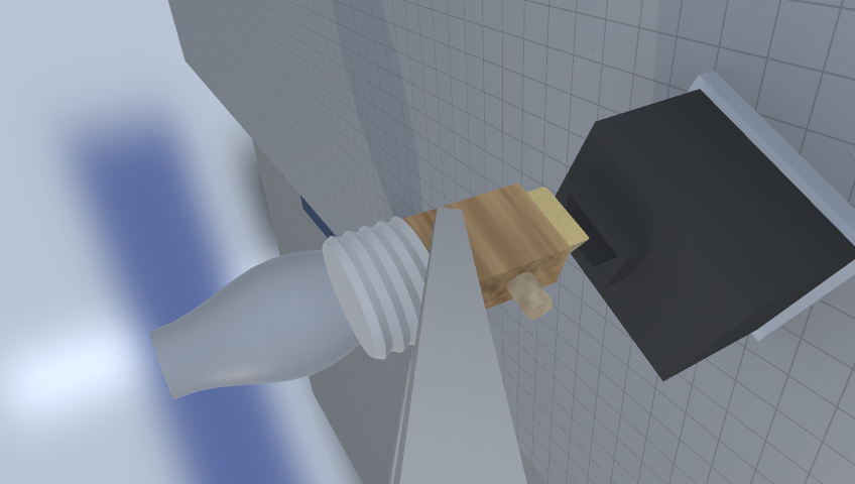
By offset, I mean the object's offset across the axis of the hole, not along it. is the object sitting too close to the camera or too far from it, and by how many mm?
too close to the camera, 5 mm
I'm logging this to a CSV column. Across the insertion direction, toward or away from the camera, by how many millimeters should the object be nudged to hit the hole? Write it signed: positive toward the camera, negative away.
-5
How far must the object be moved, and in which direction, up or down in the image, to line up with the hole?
4 mm down
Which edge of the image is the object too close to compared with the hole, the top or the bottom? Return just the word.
top
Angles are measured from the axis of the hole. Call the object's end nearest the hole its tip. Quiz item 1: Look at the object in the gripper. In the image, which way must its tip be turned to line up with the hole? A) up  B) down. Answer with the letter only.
A
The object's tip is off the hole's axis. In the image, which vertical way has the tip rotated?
Down
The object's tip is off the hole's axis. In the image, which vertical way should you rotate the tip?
Up
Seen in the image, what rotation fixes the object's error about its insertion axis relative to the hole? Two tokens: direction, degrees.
clockwise 7.3
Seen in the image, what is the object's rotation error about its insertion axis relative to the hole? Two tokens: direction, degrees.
anticlockwise 7.3
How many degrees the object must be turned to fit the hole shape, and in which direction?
7.3° clockwise
